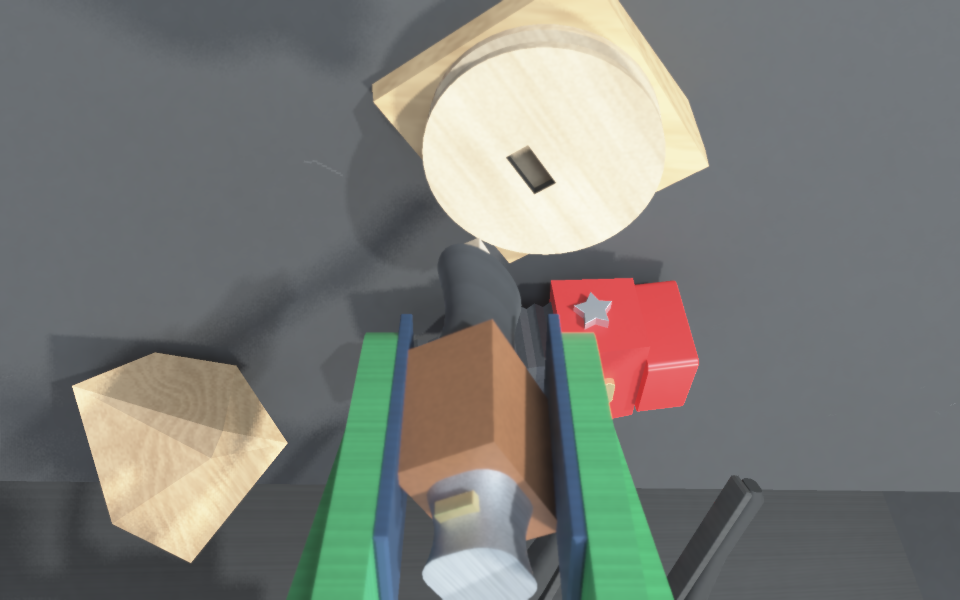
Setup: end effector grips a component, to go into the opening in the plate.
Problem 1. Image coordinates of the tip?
[480, 261]
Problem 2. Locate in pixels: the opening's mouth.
[531, 170]
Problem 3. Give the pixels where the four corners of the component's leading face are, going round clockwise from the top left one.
[456, 247], [479, 237], [503, 274], [481, 283]
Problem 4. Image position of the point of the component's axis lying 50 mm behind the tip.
[480, 550]
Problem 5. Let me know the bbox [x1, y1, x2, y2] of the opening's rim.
[505, 144, 556, 194]
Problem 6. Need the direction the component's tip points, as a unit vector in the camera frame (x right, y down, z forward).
[0.00, -0.67, 0.74]
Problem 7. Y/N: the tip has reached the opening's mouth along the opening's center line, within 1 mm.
no
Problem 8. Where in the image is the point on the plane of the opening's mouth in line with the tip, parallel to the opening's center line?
[489, 174]
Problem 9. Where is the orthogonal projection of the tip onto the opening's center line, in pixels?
[527, 257]
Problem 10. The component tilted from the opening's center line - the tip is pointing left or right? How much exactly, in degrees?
left, 3.8°
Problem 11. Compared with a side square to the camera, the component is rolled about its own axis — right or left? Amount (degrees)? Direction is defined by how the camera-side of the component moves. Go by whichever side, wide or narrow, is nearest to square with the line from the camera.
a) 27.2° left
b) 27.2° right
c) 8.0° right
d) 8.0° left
a
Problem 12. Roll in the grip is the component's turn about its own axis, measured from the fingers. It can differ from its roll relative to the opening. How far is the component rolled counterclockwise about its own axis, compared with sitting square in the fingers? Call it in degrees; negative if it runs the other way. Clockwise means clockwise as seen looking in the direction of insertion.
+27.2
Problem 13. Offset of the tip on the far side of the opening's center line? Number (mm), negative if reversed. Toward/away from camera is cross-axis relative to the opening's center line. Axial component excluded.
+1.5
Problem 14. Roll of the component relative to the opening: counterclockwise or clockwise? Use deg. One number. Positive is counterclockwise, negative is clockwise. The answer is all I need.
-7.7
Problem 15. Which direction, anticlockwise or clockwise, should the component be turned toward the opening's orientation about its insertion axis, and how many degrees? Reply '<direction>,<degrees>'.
anticlockwise,7.7
